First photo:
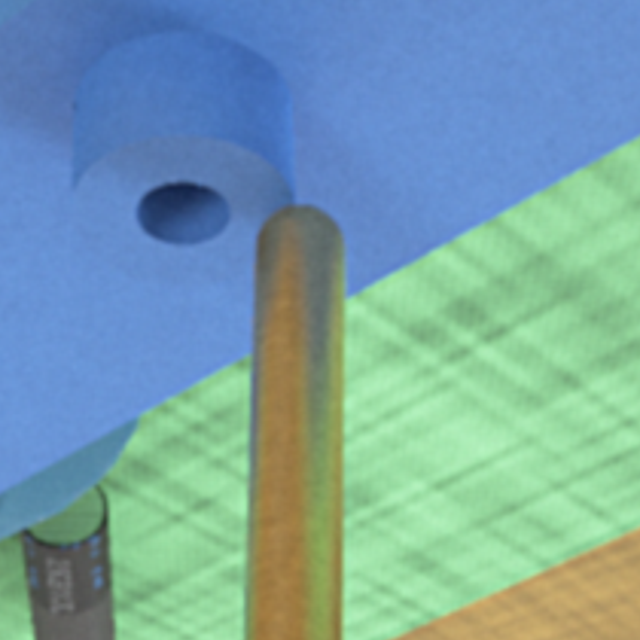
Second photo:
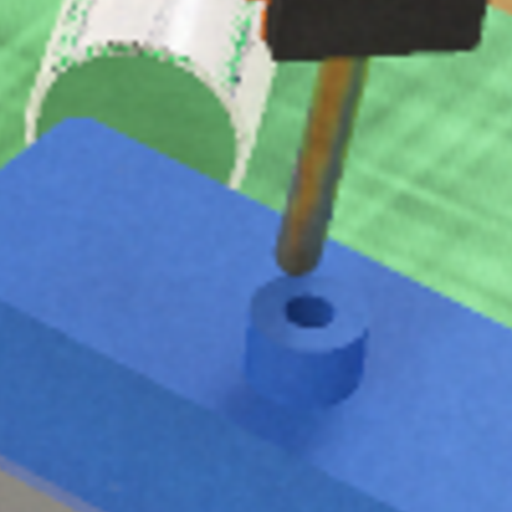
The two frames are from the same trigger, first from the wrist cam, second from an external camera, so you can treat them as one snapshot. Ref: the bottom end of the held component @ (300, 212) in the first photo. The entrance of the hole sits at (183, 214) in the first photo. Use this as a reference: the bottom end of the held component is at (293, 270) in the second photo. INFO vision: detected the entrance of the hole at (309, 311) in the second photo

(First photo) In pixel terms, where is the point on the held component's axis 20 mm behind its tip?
(295, 540)
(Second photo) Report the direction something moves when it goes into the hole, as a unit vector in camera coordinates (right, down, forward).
[-0.02, 0.62, 0.79]
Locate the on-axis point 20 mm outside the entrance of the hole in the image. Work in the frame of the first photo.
(182, 522)
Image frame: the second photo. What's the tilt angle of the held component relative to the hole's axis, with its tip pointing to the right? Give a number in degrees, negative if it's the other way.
-6
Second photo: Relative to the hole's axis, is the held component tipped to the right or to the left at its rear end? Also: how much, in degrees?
Right, 6°
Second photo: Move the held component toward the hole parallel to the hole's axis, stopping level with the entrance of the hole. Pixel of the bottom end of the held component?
(293, 271)
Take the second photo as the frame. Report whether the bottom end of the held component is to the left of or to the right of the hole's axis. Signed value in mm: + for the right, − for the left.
-2.1
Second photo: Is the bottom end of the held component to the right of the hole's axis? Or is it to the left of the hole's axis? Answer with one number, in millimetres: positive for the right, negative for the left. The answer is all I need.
-2.1
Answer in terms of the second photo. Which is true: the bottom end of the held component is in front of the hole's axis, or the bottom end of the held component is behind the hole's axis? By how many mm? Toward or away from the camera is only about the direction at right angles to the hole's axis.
Behind, 6.1 mm
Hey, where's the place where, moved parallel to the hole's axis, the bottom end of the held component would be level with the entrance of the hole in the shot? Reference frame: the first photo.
(300, 209)
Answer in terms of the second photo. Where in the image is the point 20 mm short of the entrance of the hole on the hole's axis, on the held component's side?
(329, 149)
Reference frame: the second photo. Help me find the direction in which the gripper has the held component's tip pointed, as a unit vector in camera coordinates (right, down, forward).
[-0.12, 0.59, 0.80]
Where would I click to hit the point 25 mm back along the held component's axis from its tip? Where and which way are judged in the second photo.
(343, 70)
